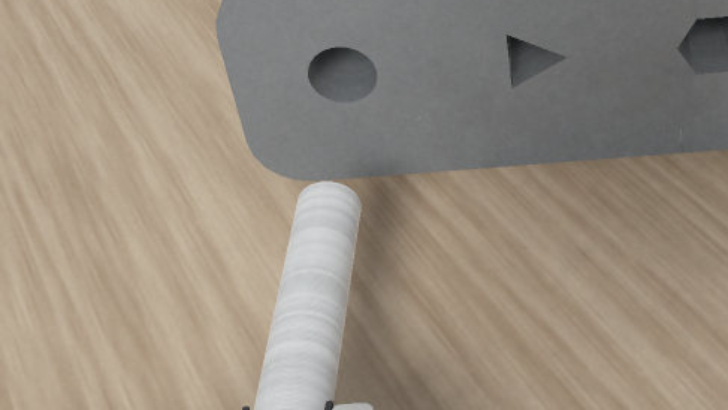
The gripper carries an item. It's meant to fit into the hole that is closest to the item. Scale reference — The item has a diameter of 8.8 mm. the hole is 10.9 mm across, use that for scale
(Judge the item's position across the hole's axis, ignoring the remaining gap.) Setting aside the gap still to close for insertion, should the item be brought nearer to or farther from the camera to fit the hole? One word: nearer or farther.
nearer
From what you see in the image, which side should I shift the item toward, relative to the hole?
The left
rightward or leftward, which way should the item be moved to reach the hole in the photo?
leftward
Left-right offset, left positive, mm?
-1.3 mm
